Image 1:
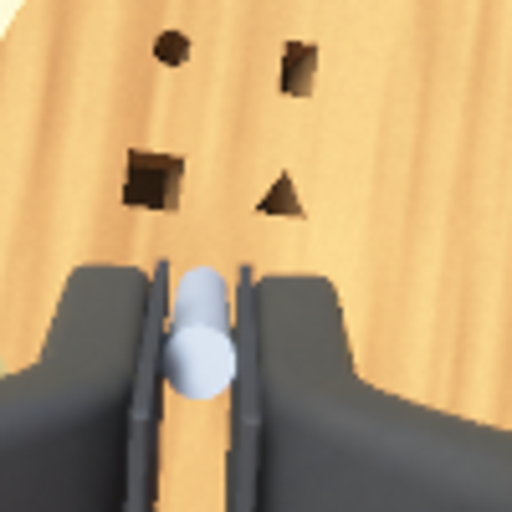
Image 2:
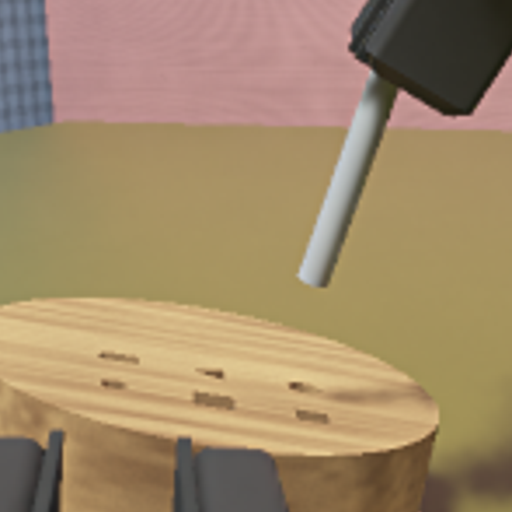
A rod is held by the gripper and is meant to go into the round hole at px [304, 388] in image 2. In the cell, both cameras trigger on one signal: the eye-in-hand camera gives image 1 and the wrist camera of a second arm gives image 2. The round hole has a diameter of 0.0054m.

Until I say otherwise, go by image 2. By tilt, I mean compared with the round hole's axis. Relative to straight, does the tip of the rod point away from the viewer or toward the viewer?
away

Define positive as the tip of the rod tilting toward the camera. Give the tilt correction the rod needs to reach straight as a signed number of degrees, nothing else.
6

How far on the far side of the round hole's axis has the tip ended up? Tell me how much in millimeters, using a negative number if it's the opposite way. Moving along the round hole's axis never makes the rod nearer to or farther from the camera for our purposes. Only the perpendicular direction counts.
-10.4

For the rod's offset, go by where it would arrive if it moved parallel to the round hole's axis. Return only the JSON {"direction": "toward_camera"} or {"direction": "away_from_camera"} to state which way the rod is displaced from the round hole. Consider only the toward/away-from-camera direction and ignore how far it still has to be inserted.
{"direction": "toward_camera"}

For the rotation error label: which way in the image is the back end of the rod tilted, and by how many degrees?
Right, 8°

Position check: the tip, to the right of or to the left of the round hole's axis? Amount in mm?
left, 1.9 mm

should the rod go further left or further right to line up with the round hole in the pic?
further right
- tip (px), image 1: (202, 292)
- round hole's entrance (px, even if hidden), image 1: (264, 333)
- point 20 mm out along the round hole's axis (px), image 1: (303, 339)
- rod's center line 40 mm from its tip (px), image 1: (198, 362)
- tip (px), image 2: (313, 280)
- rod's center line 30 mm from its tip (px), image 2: (382, 85)
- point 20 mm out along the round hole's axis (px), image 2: (329, 265)
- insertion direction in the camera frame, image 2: [-0.17, 0.95, 0.24]
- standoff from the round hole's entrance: 19.2 mm
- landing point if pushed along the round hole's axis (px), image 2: (289, 404)
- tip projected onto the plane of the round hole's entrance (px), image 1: (178, 292)
